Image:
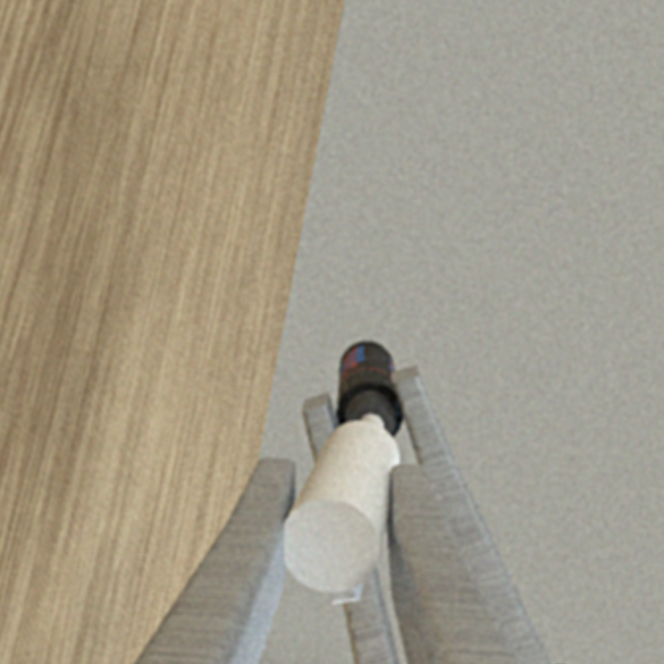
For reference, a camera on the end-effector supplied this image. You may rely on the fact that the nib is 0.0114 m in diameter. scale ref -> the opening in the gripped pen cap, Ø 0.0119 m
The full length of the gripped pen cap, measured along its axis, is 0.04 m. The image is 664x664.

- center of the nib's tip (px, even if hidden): (371, 435)
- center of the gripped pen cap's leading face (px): (361, 457)
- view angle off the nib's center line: 15 degrees
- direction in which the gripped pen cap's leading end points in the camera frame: [0.16, -0.25, 0.96]
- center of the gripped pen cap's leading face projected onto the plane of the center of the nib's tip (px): (360, 416)
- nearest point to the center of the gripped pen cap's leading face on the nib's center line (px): (374, 478)
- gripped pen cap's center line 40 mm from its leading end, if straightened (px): (363, 542)

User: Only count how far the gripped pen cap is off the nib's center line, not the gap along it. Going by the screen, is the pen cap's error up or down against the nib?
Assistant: The error is up on the screen.

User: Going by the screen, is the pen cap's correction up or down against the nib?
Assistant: The correction is down on the screen.

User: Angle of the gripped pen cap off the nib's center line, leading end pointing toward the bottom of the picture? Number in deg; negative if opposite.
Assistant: -1

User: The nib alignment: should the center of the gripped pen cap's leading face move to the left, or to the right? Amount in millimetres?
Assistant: right, 2 mm

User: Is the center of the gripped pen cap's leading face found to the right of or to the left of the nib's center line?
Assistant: left

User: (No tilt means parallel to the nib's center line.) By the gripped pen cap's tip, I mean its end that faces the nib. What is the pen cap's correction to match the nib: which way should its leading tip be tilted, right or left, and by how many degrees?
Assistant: Left, 7 degrees

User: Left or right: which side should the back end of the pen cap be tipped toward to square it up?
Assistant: Right
